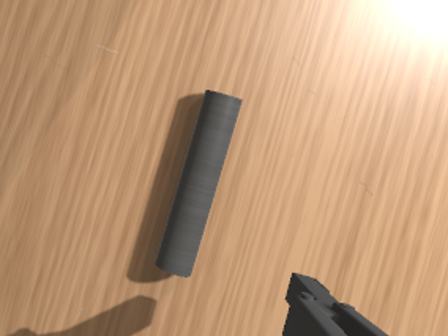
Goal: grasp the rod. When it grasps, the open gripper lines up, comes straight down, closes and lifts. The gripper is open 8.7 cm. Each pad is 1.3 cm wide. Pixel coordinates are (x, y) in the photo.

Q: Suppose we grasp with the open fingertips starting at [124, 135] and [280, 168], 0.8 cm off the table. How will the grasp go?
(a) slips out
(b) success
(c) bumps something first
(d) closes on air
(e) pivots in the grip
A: b
